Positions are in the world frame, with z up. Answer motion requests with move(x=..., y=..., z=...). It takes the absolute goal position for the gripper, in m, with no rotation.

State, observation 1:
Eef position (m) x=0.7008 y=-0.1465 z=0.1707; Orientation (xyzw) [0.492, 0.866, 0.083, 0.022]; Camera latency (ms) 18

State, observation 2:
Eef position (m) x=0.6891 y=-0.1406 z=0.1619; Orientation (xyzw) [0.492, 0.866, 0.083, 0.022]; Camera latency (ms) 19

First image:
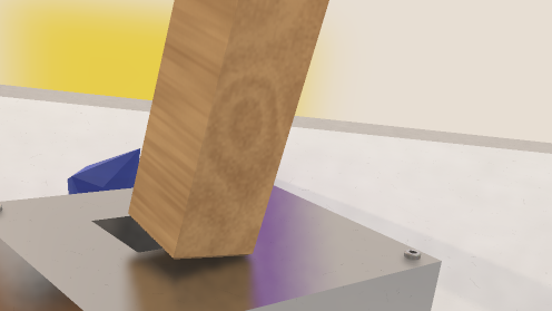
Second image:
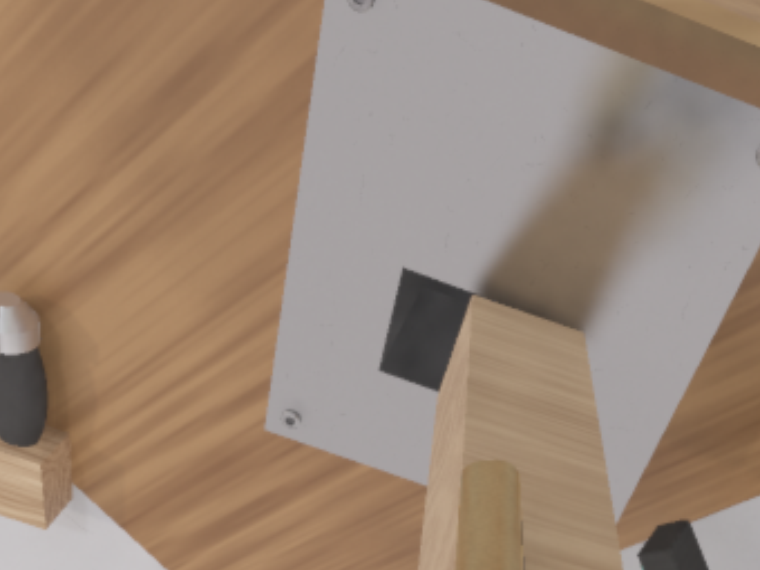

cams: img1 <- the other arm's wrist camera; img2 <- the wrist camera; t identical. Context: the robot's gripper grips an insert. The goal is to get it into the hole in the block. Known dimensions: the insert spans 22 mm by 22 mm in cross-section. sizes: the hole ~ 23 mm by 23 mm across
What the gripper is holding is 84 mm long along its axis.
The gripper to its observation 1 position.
move(x=0.7008, y=-0.1465, z=0.1707)
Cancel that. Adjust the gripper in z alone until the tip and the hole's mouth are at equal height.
move(x=0.6891, y=-0.1406, z=0.1594)
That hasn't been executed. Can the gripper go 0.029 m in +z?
move(x=0.6891, y=-0.1406, z=0.1909)
